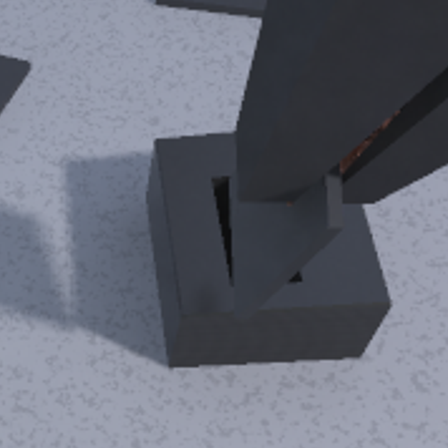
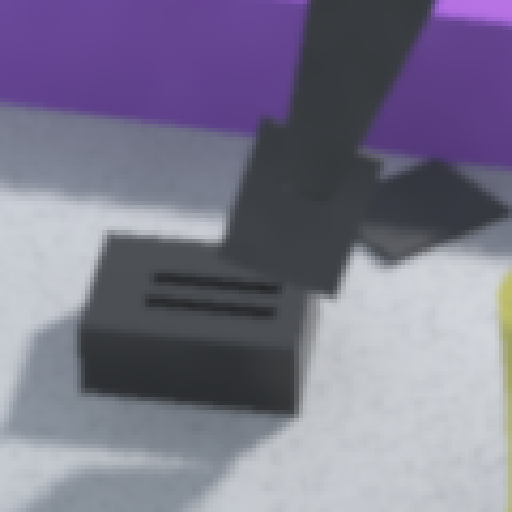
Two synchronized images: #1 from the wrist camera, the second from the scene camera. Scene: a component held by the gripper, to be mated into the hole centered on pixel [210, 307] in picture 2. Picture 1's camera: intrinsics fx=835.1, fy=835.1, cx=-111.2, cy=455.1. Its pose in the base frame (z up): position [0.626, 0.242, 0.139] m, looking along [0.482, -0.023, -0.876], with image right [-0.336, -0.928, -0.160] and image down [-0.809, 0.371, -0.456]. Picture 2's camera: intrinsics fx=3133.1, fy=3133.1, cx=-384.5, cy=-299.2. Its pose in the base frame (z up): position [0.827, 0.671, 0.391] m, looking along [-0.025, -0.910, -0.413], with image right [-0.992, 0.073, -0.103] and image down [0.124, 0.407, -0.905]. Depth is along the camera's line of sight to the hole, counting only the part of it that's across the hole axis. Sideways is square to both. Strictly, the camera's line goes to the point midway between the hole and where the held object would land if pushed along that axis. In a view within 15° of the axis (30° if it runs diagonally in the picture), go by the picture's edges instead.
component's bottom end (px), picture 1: (238, 248)
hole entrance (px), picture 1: (231, 229)
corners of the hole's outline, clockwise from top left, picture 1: (211, 177), (231, 175), (253, 285), (231, 286)
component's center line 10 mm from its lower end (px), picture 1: (261, 219)
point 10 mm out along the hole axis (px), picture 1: (243, 188)
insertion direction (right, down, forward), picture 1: [0.16, 0.46, 0.88]
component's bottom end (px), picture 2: (275, 277)
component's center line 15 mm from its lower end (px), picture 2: (297, 212)
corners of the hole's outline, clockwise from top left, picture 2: (146, 295), (277, 308), (274, 319), (143, 305)
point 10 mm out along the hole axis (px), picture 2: (208, 264)
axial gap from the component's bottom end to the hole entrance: 10.5 mm
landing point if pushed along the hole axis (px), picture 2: (276, 322)
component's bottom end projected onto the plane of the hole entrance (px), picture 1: (225, 289)

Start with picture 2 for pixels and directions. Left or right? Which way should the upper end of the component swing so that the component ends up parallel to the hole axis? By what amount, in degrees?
left, 17°

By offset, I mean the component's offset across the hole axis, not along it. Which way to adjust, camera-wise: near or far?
Far.

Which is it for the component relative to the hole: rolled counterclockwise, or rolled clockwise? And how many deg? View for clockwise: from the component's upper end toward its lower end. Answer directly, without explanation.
clockwise, 2°

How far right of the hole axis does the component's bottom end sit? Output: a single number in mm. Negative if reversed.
12.7

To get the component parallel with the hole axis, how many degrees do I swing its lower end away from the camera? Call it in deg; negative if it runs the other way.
4

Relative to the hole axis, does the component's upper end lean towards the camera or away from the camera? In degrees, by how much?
away, 4°

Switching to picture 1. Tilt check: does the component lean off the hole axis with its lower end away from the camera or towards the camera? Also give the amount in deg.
away, 13°

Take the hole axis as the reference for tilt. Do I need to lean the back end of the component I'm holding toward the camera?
No.

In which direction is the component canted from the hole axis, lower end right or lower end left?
left
